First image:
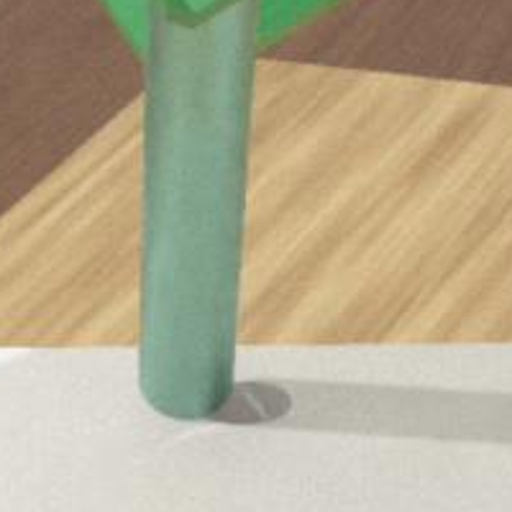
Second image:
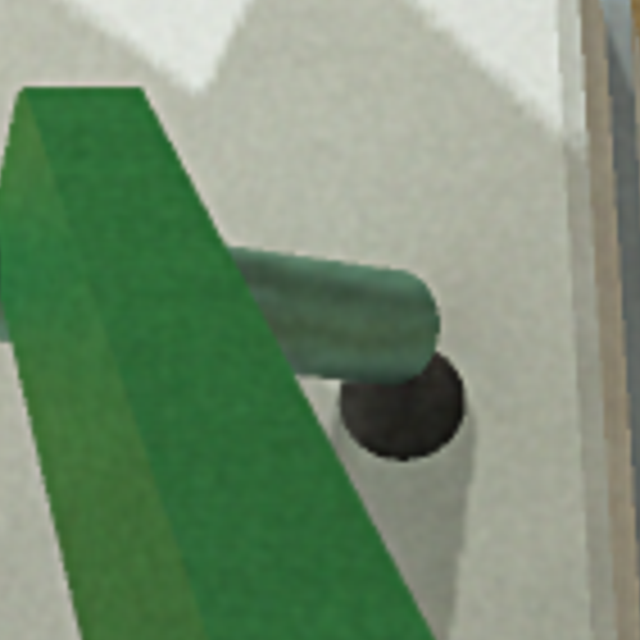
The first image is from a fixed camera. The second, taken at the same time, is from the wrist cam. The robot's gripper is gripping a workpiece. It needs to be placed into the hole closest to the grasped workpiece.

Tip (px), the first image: (185, 379)
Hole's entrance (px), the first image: (242, 402)
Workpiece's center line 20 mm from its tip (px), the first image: (192, 227)
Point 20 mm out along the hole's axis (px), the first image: (237, 155)
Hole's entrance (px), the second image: (401, 400)
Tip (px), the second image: (391, 327)
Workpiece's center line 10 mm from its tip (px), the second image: (277, 312)
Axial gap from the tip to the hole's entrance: 2.1 mm
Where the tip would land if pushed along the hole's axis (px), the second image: (396, 334)
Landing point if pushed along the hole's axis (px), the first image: (186, 404)

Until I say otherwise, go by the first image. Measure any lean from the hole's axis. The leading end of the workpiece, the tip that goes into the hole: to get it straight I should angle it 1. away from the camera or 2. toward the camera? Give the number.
2

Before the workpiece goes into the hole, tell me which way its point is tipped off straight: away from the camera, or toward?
Away

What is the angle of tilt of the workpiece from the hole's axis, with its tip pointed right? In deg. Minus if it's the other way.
-2

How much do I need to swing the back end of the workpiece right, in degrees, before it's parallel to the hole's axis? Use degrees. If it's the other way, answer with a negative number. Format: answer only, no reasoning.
-2

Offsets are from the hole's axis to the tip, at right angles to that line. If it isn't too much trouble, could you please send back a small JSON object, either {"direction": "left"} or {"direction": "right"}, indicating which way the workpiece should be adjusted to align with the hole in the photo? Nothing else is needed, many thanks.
{"direction": "right"}
